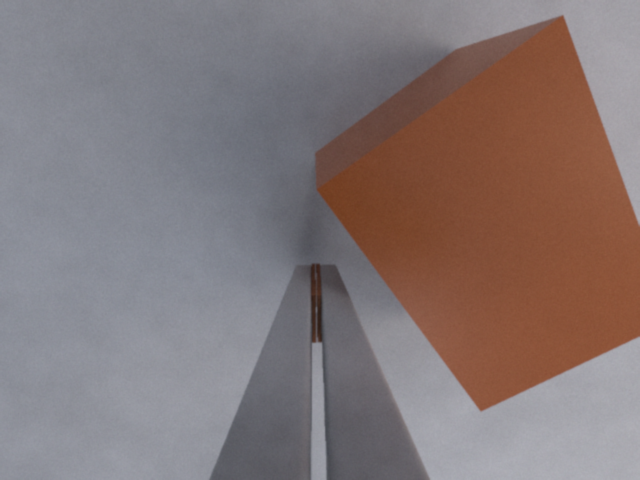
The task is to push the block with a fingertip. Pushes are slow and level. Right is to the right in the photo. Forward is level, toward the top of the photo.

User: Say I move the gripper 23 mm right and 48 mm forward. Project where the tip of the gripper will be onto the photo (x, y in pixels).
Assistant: [397, 138]

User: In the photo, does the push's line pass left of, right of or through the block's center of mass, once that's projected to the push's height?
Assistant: Left of it

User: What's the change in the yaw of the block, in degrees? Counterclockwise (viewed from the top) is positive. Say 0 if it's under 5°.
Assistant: -37

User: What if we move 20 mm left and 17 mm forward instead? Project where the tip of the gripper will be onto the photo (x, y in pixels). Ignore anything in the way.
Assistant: [254, 240]
